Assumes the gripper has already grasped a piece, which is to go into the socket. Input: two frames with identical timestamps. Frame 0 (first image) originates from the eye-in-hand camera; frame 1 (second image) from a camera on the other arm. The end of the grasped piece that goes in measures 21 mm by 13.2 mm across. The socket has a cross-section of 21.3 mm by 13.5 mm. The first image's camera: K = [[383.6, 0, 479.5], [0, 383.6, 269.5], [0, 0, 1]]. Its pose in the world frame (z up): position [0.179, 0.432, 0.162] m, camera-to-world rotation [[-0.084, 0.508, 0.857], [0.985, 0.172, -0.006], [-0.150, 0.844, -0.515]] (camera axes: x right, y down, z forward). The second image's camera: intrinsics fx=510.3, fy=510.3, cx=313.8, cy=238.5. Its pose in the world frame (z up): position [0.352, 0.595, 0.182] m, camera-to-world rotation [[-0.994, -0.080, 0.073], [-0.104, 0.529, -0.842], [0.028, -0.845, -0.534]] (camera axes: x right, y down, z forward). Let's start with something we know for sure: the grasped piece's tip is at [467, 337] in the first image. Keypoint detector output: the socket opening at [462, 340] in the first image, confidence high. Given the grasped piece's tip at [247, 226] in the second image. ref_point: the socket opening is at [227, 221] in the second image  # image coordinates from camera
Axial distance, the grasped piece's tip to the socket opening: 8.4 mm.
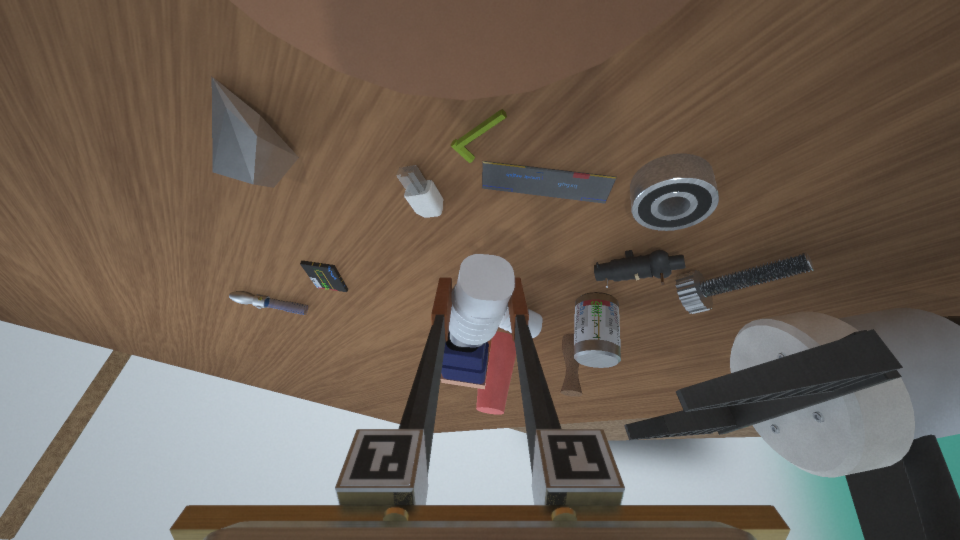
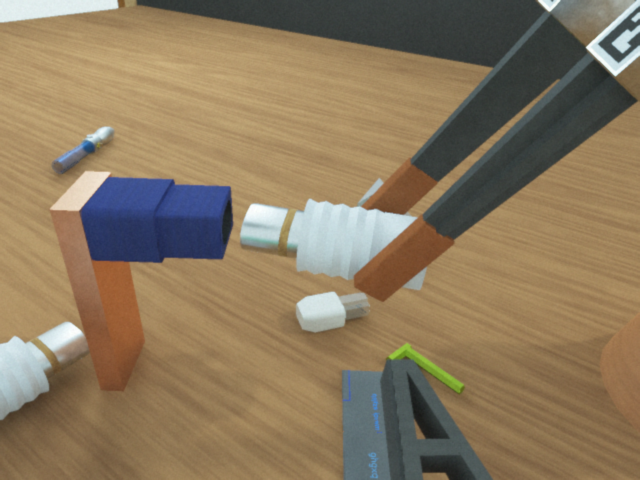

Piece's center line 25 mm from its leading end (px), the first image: [473, 318]
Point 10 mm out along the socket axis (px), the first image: [462, 334]
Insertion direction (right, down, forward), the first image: [0.00, 0.52, 0.85]
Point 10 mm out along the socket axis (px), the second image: [252, 222]
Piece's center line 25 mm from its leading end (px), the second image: [311, 236]
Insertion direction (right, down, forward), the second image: [-1.00, -0.03, 0.00]
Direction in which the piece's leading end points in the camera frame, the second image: [-0.98, -0.16, 0.10]
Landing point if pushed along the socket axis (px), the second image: [225, 225]
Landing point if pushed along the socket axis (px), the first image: [467, 342]

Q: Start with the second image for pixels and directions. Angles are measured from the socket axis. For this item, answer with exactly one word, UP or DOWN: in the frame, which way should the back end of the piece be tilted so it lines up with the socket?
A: UP

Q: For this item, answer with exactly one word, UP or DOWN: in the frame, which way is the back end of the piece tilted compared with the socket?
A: DOWN

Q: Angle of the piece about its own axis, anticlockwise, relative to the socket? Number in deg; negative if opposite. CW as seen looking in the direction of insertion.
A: 9

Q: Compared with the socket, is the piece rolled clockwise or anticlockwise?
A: Anticlockwise

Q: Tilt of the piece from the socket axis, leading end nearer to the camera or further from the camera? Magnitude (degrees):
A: 6° further

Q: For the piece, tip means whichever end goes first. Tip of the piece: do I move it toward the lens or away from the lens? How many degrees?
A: Toward the lens, 6°

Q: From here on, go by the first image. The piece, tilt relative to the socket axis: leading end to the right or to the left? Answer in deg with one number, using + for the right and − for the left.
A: -9

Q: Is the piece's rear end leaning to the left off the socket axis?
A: No
